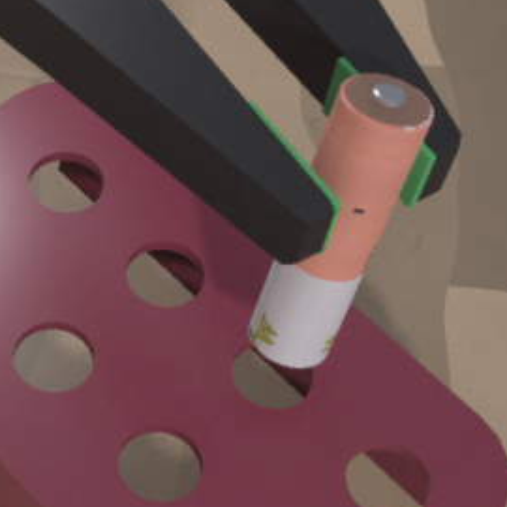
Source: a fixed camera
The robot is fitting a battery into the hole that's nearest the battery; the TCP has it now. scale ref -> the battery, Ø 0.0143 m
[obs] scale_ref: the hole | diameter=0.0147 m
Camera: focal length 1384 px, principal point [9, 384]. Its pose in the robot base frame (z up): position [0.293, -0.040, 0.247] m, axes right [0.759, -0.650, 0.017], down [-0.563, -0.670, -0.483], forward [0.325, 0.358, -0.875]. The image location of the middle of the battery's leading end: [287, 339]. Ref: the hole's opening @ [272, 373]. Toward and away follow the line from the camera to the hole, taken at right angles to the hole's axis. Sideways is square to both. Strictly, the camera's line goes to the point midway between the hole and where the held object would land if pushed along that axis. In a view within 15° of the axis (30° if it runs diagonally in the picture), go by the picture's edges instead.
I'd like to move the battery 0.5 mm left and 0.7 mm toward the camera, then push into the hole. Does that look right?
No. Swing the battery's tail end 17 deg toward the camera, pivoting on its leading end. Then make that move, and slide it straight in.
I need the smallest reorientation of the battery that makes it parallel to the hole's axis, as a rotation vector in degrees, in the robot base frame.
[6, -16, 0]
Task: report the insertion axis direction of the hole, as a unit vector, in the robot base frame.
[0.00, 0.00, -1.00]
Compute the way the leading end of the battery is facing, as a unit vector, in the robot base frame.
[-0.28, -0.11, -0.95]
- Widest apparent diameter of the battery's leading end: 83 px
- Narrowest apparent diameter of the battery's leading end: 53 px
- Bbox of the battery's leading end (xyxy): [247, 311, 327, 369]
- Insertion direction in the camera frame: [-0.02, 0.48, 0.88]
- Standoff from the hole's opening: 10.8 mm
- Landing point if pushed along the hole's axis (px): [276, 370]
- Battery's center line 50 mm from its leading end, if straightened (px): [355, 160]
